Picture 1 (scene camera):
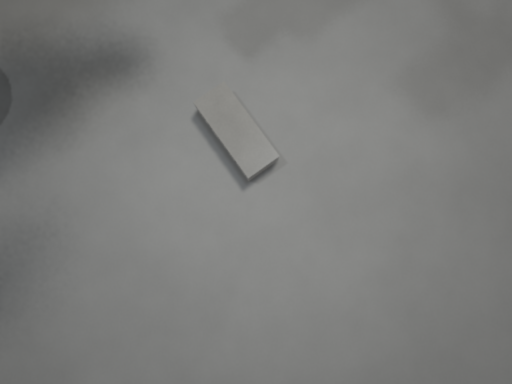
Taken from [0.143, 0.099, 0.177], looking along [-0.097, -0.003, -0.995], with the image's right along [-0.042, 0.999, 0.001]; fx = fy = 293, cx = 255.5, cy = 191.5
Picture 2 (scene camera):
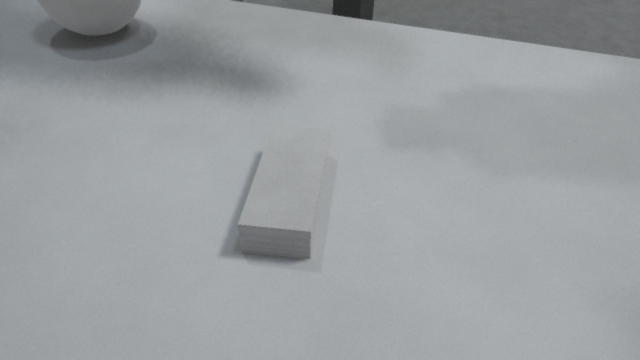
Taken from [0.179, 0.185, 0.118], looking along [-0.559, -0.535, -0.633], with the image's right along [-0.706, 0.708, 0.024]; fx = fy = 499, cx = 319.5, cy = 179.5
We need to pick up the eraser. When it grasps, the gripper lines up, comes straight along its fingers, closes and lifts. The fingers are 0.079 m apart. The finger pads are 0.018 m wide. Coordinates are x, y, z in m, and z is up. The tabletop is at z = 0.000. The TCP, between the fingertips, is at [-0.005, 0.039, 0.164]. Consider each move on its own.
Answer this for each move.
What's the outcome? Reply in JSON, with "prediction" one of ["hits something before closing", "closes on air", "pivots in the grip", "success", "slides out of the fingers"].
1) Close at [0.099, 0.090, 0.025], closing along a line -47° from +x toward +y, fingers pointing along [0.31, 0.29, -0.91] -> {"prediction": "closes on air"}
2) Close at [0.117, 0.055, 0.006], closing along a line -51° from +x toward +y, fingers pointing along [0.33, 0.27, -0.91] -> {"prediction": "hits something before closing"}
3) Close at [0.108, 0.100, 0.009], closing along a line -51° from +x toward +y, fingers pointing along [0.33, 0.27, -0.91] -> {"prediction": "success"}
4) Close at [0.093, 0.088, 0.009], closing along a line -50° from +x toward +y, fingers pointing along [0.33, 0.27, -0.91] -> {"prediction": "success"}
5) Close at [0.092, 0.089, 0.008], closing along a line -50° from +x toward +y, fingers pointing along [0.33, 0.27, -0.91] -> {"prediction": "success"}
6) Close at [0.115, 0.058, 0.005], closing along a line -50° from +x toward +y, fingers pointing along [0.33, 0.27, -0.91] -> {"prediction": "hits something before closing"}
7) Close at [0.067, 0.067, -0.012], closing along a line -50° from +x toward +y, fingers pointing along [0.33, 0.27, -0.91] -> {"prediction": "hits something before closing"}
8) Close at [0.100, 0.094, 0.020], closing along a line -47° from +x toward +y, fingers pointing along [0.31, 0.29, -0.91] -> {"prediction": "closes on air"}
